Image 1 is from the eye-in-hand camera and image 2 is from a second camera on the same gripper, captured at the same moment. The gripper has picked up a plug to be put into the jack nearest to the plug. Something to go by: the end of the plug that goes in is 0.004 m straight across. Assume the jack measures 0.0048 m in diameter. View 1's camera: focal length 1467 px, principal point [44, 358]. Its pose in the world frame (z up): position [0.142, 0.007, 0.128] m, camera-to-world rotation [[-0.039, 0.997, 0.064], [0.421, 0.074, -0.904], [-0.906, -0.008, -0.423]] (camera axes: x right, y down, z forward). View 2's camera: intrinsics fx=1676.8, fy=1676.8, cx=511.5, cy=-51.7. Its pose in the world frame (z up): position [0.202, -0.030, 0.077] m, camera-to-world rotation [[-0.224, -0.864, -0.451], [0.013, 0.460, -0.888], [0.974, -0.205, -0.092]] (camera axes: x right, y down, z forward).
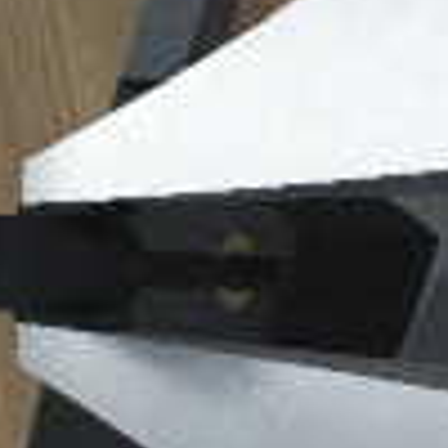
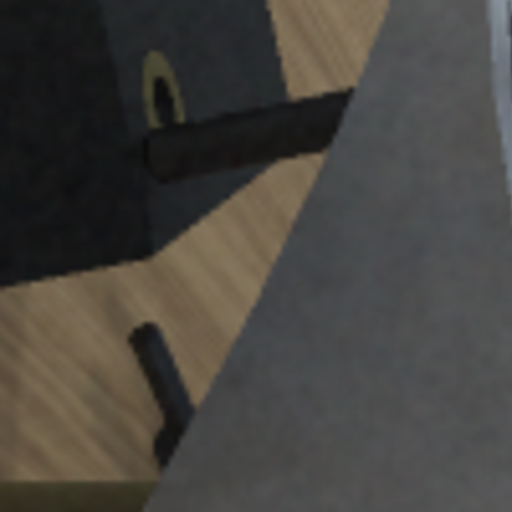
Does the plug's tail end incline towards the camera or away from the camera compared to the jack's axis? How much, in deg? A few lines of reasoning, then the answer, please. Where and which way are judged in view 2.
If it were straight, the plug would be seen about 71° from end-on
It's seen about 71° from end-on
Its tail end leans 71 - 71 = 0°
=> 0°
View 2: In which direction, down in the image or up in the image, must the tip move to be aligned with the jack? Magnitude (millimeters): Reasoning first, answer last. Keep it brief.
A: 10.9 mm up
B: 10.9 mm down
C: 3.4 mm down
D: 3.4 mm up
Tip at [149, 157], jack at [164, 106]
Gap along the axis ≈ 0.2 mm
Pushed straight in, it lands at [147, 158]
Its miss has a component of 47.2 px down in the image
Scale that way ≈ 13.88 px/mm
Offset = 47.2 / 13.88 = 3.4 mm
=> D
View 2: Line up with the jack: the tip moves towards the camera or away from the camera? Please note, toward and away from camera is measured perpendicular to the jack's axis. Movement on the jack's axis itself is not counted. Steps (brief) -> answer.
View 2: tip at [149, 157], jack at [164, 106]
View 1: tip at [267, 273], jack at [235, 271]
Let g be the gap along the axis, d the offset away from view 2's camera, and s the offset downward in view 2
s ≈ 3.4 mm
In view 2 it looks -1.6 mm out along the axis: 0.95 g + 0.31 d = -1.6
In view 1 it looks 0.0 mm across the axis (down is positive): -0.51 d - 0.86 s = 0.0
Solving: g = 0.2 mm, d = -5.7 mm
=> Away
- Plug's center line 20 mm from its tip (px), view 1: [104, 266]
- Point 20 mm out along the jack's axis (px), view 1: [77, 265]
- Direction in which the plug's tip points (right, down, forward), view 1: [0.91, 0.01, 0.42]
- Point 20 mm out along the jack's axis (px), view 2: [426, 52]
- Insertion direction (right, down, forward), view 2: [-0.97, 0.20, 0.09]
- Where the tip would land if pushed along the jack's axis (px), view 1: [268, 273]
